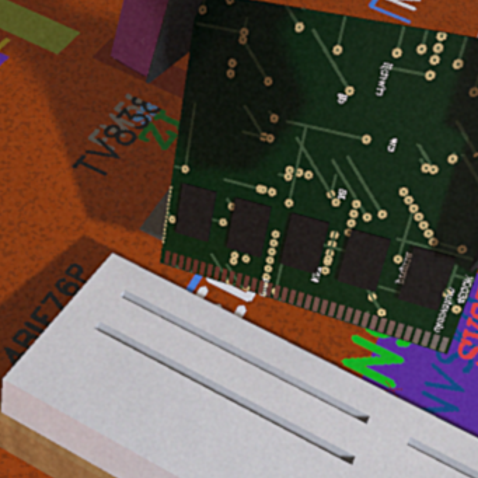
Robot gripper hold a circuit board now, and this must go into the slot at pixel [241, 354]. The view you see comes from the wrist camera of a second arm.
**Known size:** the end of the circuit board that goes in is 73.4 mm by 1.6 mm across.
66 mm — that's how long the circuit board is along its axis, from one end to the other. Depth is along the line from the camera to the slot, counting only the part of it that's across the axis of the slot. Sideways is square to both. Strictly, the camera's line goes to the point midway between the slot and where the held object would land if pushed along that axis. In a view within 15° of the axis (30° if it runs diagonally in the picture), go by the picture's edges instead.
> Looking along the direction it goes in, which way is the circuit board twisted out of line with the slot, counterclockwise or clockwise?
It's twisted 3° clockwise out of line.

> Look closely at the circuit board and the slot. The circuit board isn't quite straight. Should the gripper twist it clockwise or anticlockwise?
anticlockwise

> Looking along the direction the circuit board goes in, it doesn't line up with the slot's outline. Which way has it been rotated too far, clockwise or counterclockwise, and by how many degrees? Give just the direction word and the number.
clockwise 3

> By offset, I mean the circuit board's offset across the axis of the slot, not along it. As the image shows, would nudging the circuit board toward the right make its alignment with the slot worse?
Yes

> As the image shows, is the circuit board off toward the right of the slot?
Yes

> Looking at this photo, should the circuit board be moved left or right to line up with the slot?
It should be moved left.

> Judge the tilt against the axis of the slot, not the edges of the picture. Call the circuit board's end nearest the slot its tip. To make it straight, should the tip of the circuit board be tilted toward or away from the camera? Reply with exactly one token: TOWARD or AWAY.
AWAY

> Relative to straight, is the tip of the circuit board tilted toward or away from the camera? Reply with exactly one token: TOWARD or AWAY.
TOWARD

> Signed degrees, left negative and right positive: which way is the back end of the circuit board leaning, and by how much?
-11°

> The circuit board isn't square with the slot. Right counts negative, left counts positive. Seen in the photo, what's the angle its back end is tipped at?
11°
